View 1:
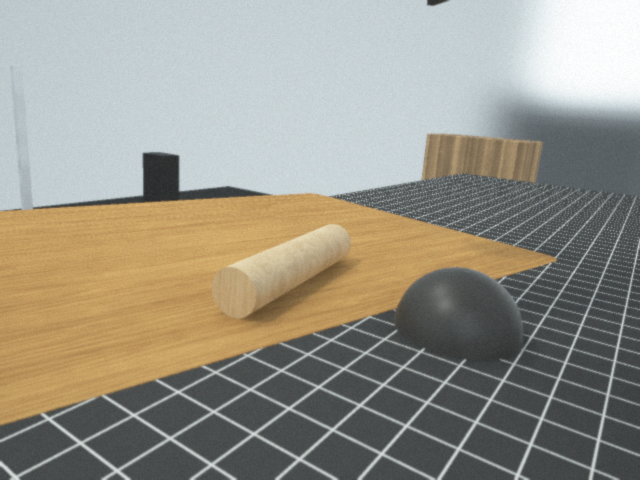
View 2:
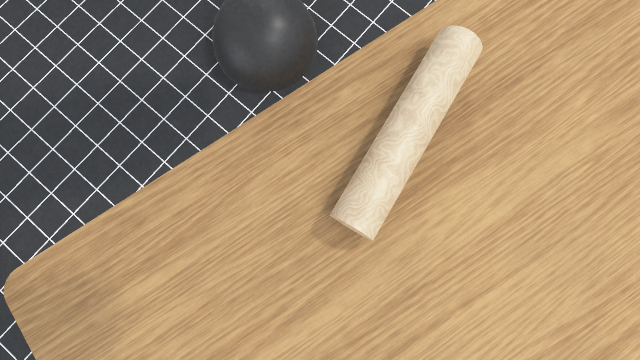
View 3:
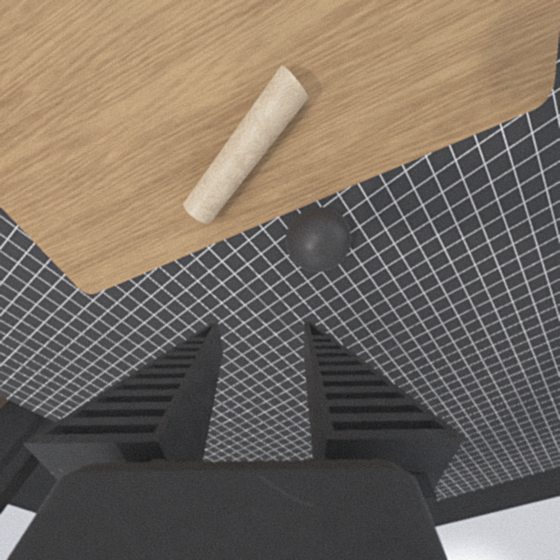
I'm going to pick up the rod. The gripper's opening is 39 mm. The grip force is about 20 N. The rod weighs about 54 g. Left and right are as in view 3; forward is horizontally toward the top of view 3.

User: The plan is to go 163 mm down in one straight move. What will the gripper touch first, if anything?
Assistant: The dome
